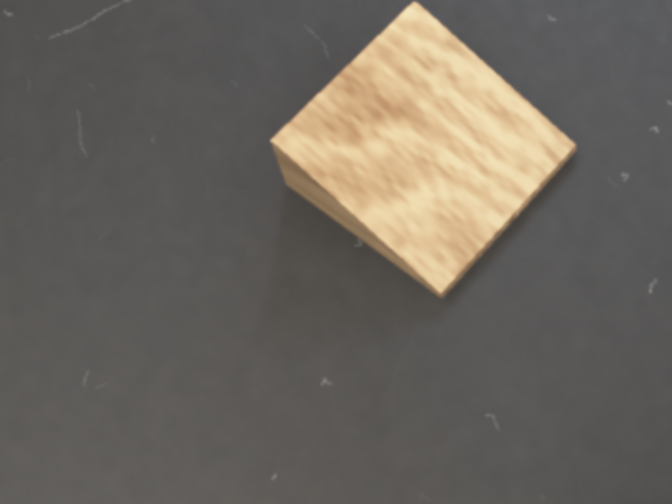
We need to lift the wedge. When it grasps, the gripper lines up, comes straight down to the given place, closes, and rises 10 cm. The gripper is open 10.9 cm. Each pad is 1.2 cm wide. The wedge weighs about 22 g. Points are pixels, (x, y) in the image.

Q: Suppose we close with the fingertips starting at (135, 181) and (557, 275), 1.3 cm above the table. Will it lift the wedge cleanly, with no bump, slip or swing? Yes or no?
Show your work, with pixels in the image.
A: Way in: clear.
The fingers overlap it by 0.1 cm from their tips.
They meet a corner or a slope.
That's too steep for friction to hold.
Answer: No
